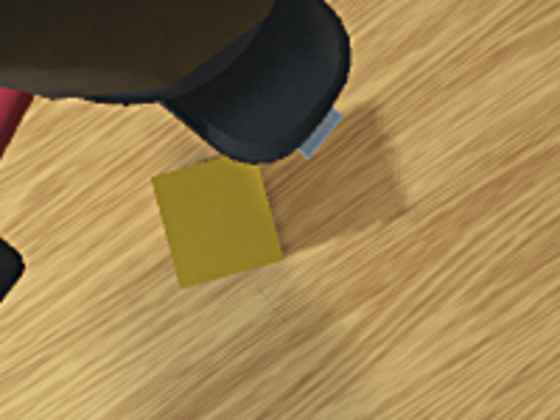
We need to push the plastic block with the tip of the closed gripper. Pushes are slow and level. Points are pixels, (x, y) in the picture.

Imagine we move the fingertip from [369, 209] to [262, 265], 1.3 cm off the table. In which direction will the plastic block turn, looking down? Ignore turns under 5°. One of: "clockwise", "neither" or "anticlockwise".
clockwise
